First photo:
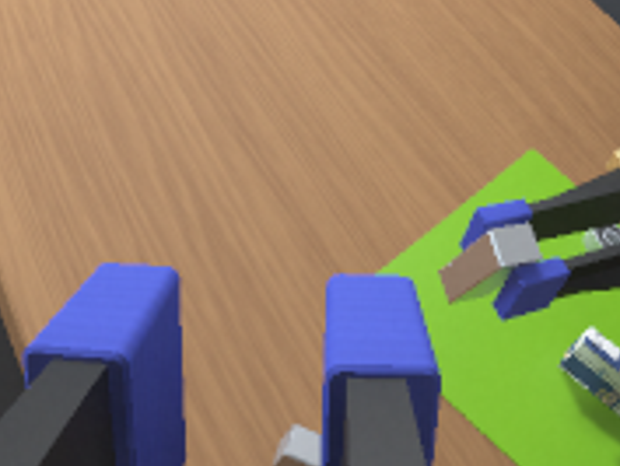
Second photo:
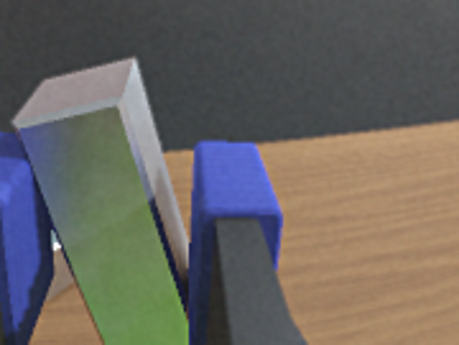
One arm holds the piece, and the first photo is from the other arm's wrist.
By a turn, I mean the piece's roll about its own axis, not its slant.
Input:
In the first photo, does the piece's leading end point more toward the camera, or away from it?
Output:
toward
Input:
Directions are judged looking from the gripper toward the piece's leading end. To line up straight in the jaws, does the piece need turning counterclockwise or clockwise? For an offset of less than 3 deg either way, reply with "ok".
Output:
clockwise
